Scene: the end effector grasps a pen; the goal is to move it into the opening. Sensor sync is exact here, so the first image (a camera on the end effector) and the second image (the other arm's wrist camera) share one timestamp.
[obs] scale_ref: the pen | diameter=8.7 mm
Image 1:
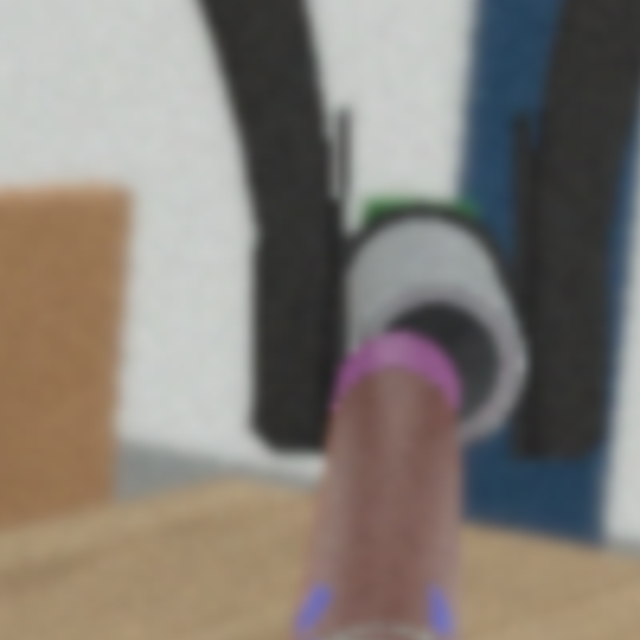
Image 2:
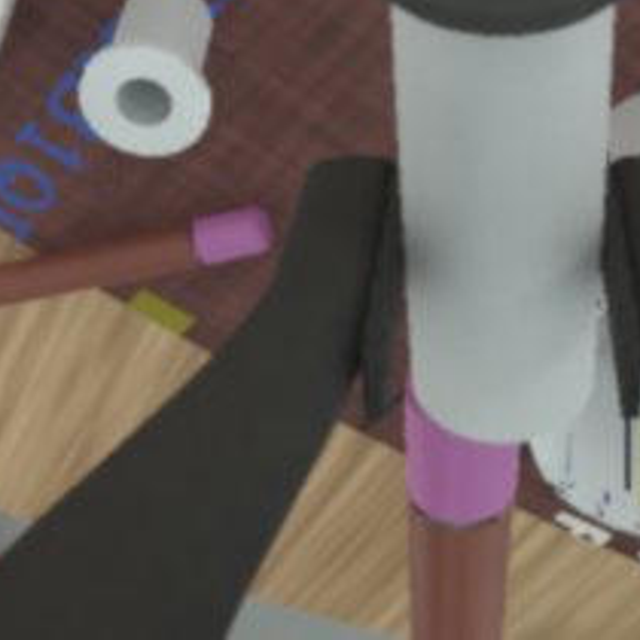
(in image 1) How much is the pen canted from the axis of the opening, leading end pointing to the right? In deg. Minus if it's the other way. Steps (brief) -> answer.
Leading end at [398, 390]
50 mm back along its center line: [382, 574]
If it were straight, that would be at [417, 556]
The difference has a component of 35.2 px to the left
At about 18.18 px/mm, that's 35.2 / 18.18 = 1.9 mm
Its back end leans asin(1.9 / 50) = 2° that way, so its leading end points to the right
Answer: 2

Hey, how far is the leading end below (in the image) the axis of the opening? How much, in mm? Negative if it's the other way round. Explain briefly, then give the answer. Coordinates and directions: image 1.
Leading end at [398, 390], opening at [436, 365]
Gap along the axis ≈ 1.7 mm
Pushed straight in, it lands at [397, 385]
Its miss has a component of 20.3 px toward the bottom of the picture
Scale that way ≈ 13.45 px/mm
Offset = 20.3 / 13.45 = 1.5 mm
Answer: 1.5

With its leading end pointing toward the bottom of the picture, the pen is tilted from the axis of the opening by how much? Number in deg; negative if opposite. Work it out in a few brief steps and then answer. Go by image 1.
Leading end at [398, 390]
50 mm back along its center line: [382, 574]
If it were straight, that would be at [417, 556]
The difference has a component of 17.6 px toward the bottom of the picture
At about 17.61 px/mm, that's 17.6 / 17.61 = 1.0 mm
Its back end leans asin(1.0 / 50) = 1° that way, so its leading end points toward the top of the picture
Answer: -1

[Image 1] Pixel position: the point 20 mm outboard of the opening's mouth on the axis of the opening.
[446, 418]

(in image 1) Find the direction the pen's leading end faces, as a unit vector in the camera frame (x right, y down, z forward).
[0.02, -0.18, 0.98]

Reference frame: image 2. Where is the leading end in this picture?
[464, 379]

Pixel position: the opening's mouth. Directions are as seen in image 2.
[502, 379]

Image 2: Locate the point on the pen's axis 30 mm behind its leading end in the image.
[458, 589]

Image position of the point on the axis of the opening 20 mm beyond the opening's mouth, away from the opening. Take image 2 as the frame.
[502, 536]

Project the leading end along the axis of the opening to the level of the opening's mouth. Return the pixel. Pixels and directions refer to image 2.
[464, 363]

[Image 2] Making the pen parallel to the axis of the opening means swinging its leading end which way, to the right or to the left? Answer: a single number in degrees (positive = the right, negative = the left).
-2

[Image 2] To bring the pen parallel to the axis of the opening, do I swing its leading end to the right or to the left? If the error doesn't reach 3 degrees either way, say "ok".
ok

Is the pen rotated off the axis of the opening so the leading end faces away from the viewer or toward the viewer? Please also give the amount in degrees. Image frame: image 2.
toward, 1 degree

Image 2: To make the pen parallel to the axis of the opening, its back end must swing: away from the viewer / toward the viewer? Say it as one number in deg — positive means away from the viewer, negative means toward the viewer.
-1

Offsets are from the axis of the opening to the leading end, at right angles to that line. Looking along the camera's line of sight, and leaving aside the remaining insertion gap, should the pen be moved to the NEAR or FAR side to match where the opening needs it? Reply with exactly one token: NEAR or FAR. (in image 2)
NEAR

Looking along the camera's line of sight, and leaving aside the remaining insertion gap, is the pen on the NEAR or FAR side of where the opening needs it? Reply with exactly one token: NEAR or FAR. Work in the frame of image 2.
FAR
